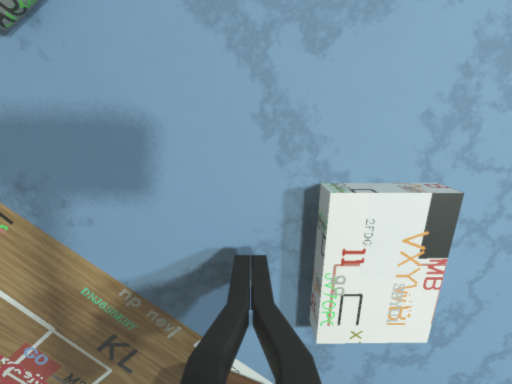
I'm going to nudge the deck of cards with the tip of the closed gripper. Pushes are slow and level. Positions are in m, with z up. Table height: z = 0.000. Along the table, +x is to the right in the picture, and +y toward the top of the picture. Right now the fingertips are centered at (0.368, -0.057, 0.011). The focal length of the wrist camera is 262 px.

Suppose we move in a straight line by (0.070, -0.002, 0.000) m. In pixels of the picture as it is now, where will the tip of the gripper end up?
(385, 269)

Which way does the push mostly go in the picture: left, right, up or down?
right

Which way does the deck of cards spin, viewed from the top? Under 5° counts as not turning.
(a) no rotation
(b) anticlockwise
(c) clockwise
a

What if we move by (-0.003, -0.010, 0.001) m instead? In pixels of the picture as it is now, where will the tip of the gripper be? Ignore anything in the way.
(244, 284)

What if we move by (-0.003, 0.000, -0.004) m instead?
(244, 263)
